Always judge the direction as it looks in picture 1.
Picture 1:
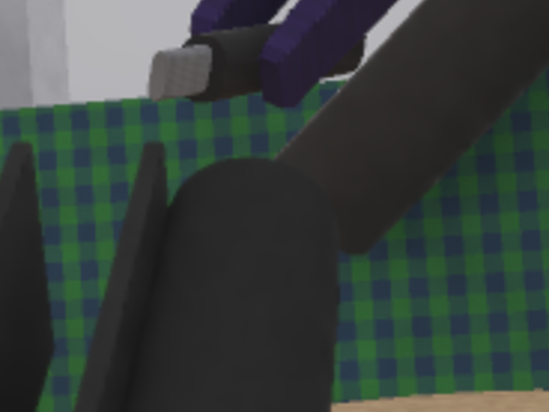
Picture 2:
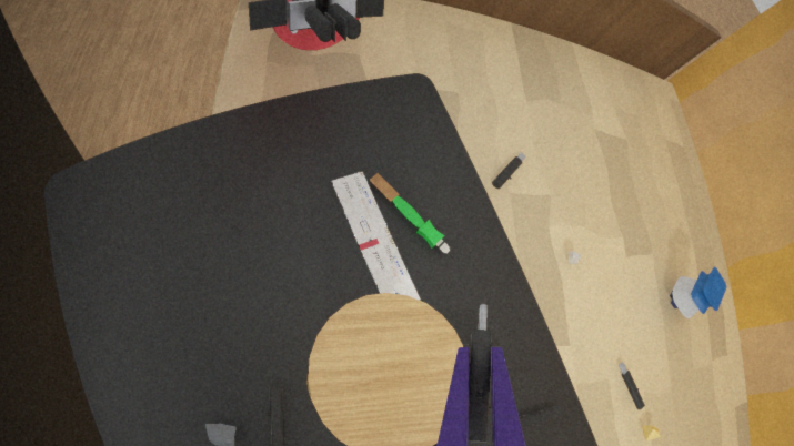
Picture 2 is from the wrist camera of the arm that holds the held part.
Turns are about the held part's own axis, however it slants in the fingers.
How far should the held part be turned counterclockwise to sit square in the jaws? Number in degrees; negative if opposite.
-6

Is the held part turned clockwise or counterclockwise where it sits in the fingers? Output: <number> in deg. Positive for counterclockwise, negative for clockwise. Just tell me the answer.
6

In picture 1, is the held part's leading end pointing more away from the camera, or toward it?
toward
